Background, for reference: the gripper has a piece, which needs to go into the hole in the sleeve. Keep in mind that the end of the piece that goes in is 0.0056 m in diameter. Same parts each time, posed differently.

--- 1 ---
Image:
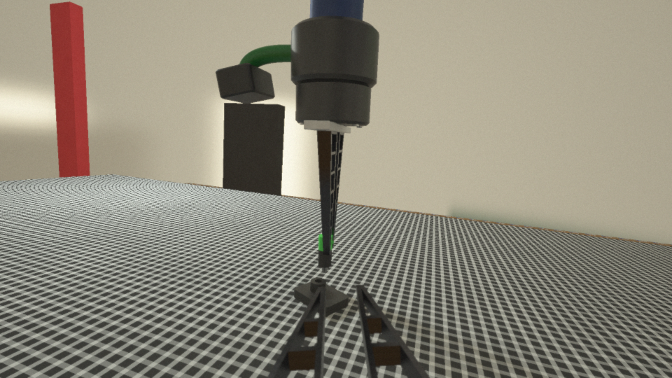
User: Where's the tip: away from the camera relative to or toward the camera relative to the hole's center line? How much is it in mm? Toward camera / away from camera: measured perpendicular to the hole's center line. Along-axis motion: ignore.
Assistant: Away, 22.0 mm
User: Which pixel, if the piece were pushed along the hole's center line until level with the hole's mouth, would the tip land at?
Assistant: (324, 270)
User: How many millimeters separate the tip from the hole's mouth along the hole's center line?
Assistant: 0.3 mm

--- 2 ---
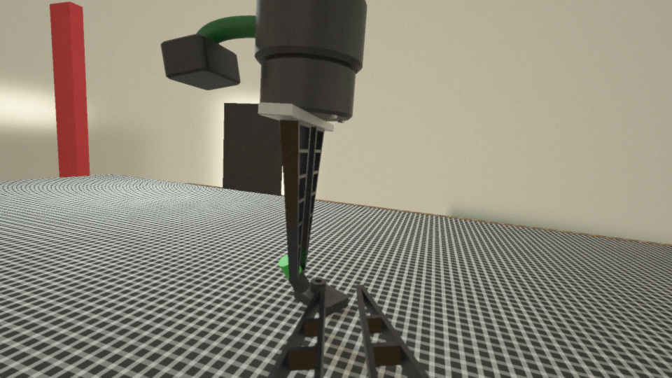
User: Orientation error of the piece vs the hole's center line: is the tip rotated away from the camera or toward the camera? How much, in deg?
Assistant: Away, 19 degrees
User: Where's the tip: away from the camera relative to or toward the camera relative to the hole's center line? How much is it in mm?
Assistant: Toward, 25.4 mm
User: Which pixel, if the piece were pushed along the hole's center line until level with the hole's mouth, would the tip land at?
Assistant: (305, 294)
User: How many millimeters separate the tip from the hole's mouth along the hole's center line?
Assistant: 2.3 mm

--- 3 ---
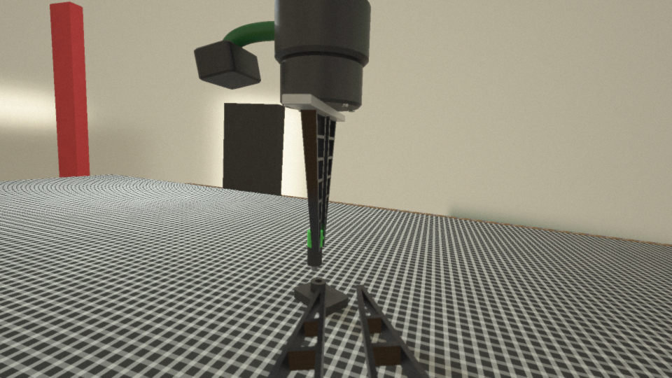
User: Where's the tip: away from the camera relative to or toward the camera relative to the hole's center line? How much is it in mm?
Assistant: Toward, 3.5 mm
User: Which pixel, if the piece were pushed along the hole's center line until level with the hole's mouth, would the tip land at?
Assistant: (313, 282)
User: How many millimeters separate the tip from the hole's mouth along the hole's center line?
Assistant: 11.2 mm

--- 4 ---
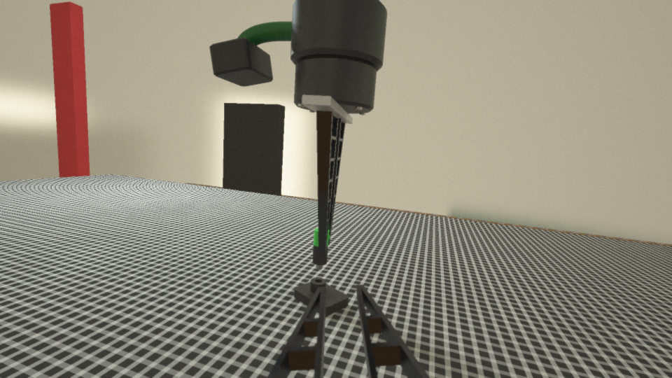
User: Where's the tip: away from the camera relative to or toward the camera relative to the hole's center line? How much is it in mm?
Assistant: 0.0 mm
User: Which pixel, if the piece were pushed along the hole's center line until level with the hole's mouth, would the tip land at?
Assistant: (318, 280)
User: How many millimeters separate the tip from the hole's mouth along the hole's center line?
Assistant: 11.2 mm

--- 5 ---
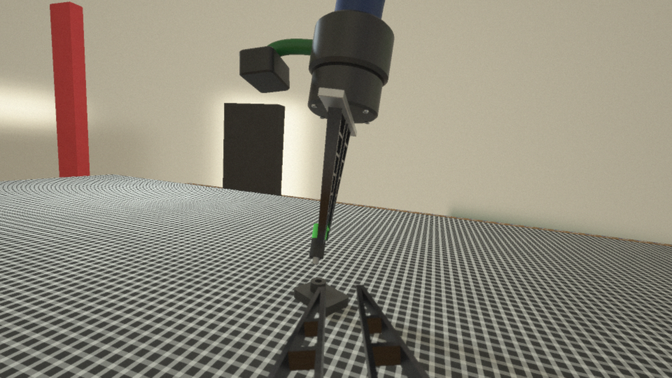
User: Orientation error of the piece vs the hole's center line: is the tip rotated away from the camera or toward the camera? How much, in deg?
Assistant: Toward, 32 degrees
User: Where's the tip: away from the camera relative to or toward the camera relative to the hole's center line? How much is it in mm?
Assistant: Toward, 2.7 mm
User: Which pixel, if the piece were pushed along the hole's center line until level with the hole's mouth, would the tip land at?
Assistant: (314, 282)
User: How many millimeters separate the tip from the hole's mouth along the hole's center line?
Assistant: 16.1 mm

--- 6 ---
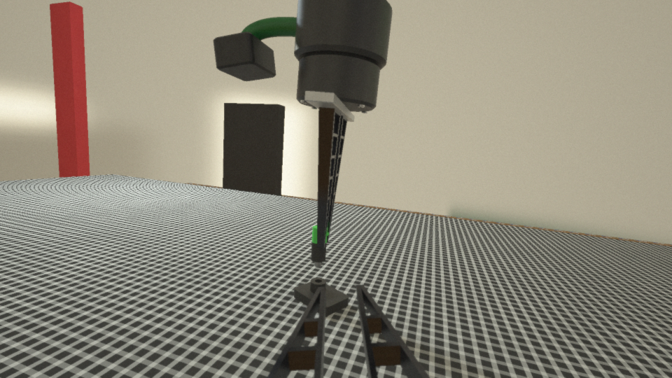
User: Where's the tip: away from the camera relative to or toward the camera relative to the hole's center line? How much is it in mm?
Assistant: Toward, 0.3 mm
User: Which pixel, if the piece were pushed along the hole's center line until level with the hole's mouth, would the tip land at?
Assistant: (316, 281)
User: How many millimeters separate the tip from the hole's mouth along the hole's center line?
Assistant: 13.4 mm
